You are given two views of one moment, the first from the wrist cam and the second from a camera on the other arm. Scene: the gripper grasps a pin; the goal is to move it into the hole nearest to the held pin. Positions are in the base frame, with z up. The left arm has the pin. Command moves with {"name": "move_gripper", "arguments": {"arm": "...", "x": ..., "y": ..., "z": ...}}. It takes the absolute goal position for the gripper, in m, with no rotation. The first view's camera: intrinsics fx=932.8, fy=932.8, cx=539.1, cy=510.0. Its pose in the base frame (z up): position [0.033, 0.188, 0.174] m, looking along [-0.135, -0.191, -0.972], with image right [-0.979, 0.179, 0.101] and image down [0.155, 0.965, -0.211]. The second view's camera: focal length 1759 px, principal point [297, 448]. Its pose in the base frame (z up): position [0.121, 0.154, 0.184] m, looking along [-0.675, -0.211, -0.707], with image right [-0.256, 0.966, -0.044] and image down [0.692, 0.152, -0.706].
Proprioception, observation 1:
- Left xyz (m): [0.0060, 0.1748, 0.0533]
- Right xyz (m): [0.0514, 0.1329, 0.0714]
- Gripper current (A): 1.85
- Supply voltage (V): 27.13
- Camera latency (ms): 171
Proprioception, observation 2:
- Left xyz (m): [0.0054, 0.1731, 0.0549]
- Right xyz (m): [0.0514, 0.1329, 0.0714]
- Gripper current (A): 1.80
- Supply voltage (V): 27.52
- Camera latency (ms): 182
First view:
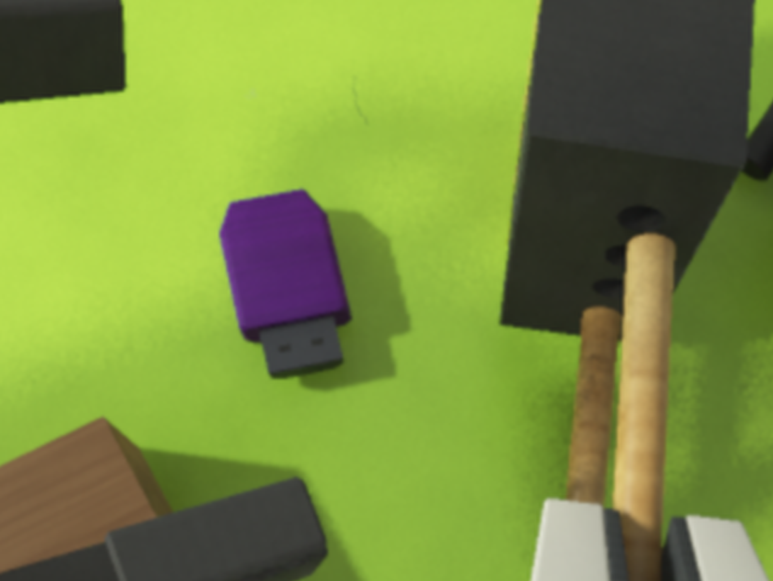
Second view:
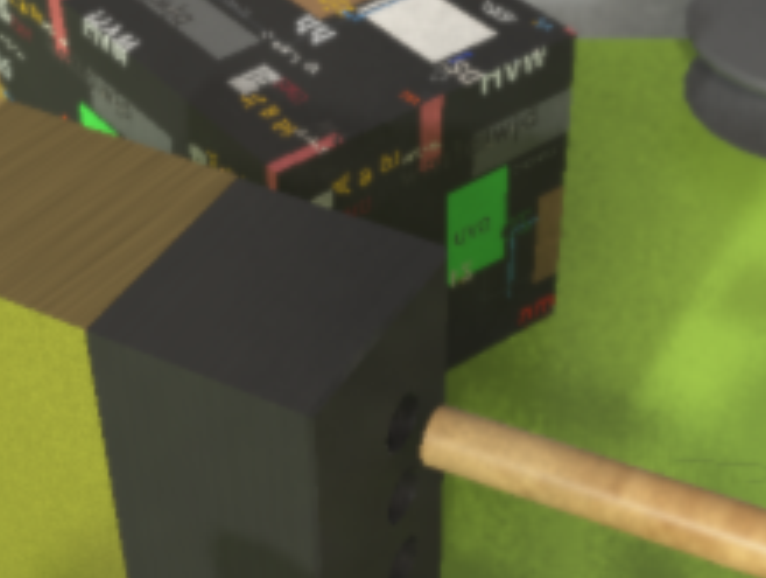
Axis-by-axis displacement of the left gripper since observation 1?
[-0.0006, -0.0017, 0.0016]
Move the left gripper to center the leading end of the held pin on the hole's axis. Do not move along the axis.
{"name": "move_gripper", "arguments": {"arm": "left", "x": 0.0075, "y": 0.1725, "z": 0.0574}}
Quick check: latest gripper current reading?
1.80 A
